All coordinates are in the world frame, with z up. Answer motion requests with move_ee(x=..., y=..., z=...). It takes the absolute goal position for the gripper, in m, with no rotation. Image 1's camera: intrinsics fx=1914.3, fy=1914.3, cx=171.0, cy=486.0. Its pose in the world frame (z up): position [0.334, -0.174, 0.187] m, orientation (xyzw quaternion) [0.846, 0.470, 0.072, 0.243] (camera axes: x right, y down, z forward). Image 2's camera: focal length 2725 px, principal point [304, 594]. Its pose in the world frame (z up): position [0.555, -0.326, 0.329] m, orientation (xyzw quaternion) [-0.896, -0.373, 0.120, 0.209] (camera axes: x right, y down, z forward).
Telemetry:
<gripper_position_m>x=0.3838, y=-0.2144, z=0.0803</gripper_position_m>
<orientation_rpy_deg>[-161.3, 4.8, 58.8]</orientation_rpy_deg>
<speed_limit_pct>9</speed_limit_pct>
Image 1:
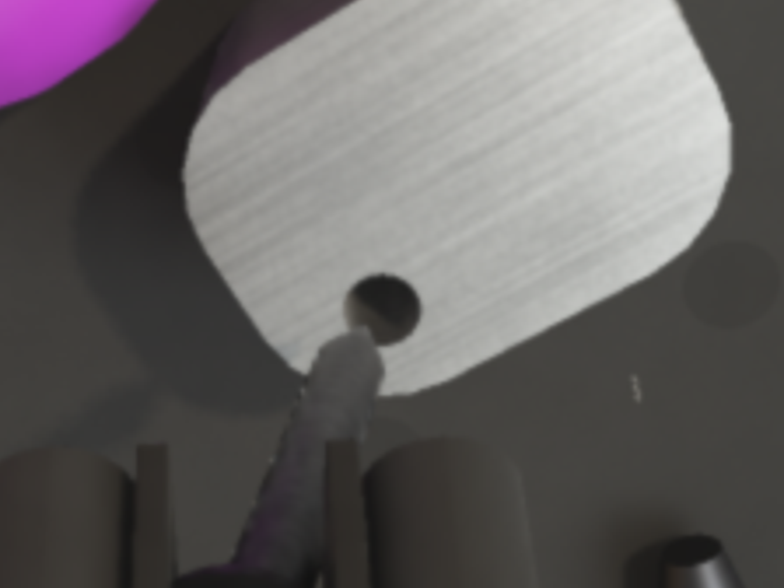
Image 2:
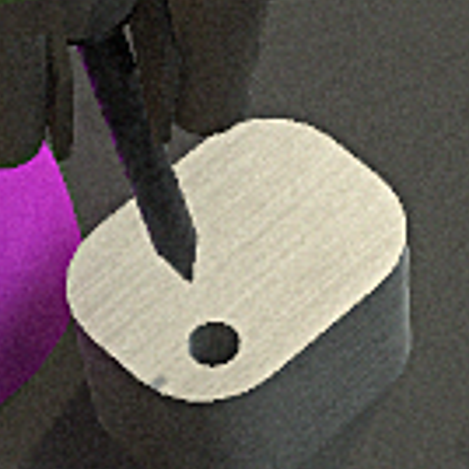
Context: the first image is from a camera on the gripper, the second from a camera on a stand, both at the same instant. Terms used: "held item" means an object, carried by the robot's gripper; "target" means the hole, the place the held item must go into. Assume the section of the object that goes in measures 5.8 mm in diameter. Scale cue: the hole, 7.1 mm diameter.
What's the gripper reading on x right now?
0.3838 m
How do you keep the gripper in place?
move_ee(x=0.3838, y=-0.2144, z=0.0803)
